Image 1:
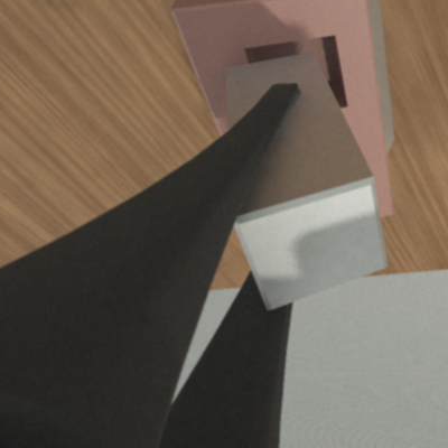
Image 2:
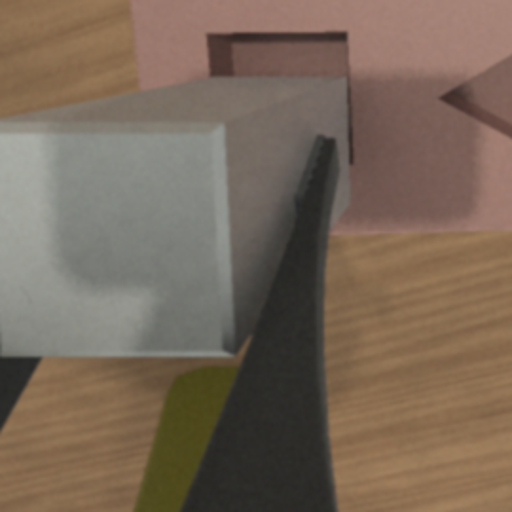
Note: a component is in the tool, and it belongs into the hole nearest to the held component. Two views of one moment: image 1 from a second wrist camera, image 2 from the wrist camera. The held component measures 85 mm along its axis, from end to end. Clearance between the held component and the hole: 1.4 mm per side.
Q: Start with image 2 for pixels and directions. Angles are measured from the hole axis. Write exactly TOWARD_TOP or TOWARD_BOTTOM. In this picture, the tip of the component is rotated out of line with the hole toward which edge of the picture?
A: TOWARD_BOTTOM

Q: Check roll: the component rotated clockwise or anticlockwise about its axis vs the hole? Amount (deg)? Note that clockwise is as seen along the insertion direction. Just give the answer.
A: 0°

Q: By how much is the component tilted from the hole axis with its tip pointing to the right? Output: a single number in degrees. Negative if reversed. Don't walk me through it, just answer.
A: 4

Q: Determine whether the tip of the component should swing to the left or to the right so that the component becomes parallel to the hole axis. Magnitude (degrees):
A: left, 4°

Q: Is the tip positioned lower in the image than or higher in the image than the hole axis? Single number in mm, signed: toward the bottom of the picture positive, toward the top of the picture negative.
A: 8.3

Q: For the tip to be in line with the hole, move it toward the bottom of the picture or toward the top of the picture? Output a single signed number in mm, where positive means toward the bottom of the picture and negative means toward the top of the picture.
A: -8.3
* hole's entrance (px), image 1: (300, 79)
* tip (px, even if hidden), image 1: (279, 95)
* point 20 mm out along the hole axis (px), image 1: (303, 105)
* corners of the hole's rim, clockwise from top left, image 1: (244, 48), (335, 34), (348, 106), (266, 122)
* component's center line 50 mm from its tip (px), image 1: (298, 166)
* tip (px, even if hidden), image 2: (285, 140)
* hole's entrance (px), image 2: (281, 100)
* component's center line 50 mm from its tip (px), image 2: (208, 184)
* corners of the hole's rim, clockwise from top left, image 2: (205, 32), (347, 31), (353, 165), (218, 167)
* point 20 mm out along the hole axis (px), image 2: (263, 118)
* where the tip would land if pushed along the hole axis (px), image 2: (290, 133)
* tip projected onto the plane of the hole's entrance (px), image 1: (279, 86)

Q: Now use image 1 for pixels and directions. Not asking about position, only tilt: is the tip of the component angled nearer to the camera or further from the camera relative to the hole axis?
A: further

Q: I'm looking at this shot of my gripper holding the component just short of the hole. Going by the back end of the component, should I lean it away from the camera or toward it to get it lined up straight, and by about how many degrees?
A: Away from the camera, 4°
